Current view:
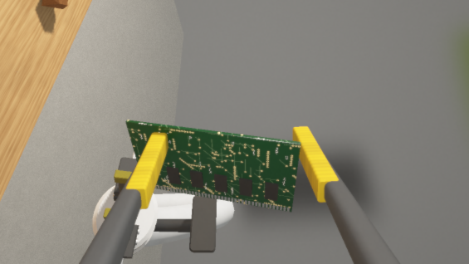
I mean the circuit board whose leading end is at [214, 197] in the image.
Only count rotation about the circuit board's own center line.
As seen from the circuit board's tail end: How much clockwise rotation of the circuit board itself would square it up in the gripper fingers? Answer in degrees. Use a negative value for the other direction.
-12
